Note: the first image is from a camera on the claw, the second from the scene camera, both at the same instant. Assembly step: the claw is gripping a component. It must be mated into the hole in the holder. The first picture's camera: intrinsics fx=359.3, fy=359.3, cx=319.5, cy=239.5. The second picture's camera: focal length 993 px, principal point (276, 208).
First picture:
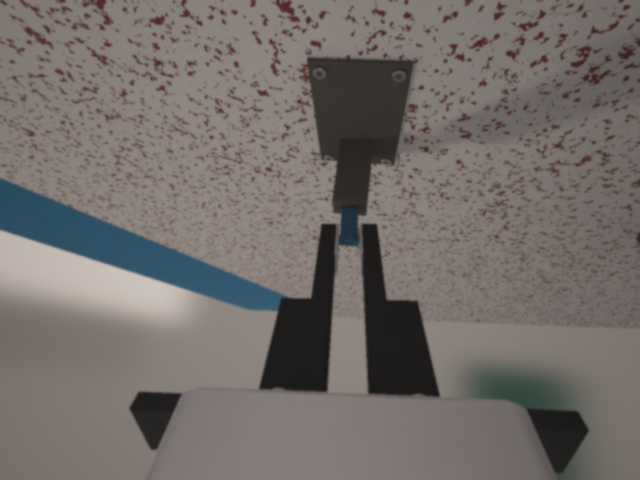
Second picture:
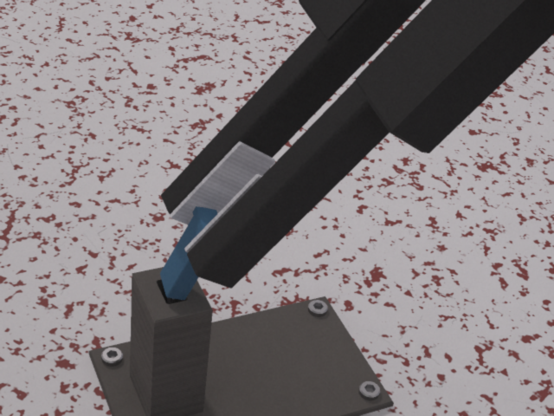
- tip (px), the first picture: (349, 210)
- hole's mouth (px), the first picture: (349, 209)
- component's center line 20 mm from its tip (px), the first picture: (349, 237)
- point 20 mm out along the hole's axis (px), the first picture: (345, 242)
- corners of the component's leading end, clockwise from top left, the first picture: (341, 206), (358, 208), (356, 215), (340, 213)
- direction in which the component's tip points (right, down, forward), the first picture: [0.07, -0.74, 0.67]
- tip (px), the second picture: (172, 286)
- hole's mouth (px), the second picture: (171, 290)
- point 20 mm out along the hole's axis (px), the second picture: (175, 231)
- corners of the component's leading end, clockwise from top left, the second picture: (159, 273), (177, 276), (185, 301), (166, 298)
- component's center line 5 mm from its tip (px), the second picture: (180, 273)
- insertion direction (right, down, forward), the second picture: [-0.11, 0.78, 0.62]
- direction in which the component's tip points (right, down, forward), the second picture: [-0.46, 0.73, 0.51]
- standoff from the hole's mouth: 1.2 mm
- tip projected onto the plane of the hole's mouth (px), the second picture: (171, 290)
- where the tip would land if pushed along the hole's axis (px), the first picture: (349, 209)
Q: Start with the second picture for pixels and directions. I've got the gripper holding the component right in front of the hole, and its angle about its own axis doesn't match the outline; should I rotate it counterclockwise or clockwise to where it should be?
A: Rotate it 6° counterclockwise.
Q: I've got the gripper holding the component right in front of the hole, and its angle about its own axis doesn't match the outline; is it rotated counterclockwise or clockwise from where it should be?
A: It's rotated 6° clockwise from where it should be.
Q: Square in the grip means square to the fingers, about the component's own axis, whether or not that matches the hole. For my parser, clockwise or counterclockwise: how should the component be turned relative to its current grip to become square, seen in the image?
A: counterclockwise
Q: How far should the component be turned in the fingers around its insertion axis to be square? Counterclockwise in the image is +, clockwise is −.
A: 7°
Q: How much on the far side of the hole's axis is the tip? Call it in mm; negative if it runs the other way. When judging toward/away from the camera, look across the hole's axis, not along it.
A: 0.0
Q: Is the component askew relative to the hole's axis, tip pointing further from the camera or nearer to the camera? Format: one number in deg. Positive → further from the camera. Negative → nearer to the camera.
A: -3
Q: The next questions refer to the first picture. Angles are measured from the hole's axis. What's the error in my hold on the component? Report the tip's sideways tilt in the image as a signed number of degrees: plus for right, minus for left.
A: -4°
